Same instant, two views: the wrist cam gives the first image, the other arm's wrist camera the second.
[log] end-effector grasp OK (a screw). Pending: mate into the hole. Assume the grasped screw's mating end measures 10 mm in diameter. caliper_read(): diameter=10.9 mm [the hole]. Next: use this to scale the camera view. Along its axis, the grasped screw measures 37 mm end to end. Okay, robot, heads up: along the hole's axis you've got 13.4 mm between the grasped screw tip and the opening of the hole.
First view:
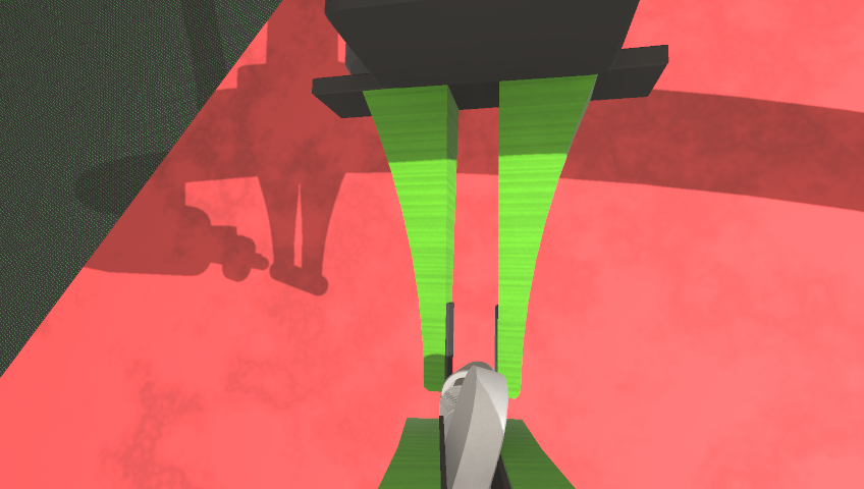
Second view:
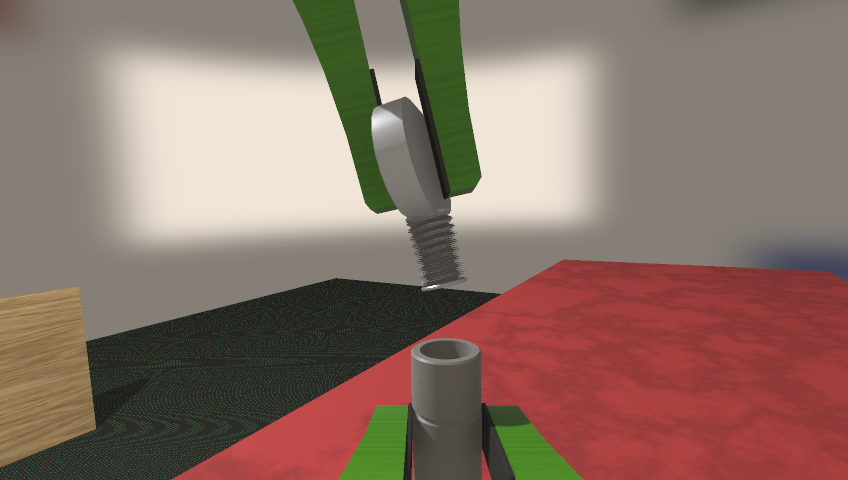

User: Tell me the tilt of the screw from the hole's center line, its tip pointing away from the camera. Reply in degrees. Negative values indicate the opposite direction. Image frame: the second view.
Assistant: -9
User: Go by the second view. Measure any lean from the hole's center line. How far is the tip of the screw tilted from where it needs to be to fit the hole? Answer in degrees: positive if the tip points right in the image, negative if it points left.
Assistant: +12°
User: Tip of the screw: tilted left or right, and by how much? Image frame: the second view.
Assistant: Right by 12°
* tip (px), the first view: x=459, y=404
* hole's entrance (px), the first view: x=465, y=397
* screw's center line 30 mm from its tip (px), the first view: x=468, y=464
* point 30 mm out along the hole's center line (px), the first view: x=447, y=419
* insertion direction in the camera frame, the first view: [0.21, 0.19, 0.96]
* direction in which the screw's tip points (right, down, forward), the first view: [0.01, 0.01, 1.00]
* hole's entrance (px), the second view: x=445, y=349
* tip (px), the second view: x=444, y=286
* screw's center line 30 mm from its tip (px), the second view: x=411, y=145
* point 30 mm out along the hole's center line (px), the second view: x=444, y=204
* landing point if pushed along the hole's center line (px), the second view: x=445, y=350
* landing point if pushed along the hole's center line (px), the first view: x=466, y=395
